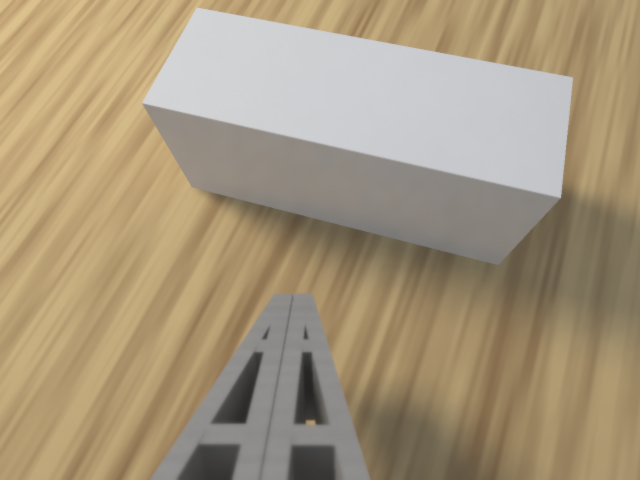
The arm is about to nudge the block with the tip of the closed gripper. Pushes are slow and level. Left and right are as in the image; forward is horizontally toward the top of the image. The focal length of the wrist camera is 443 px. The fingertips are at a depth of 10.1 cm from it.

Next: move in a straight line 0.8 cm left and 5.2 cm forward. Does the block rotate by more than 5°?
Yes.

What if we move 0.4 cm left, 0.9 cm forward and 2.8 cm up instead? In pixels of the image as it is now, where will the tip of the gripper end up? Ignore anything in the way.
(258, 232)

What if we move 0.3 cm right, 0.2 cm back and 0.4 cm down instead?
(307, 333)

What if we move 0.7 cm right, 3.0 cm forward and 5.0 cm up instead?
(312, 47)
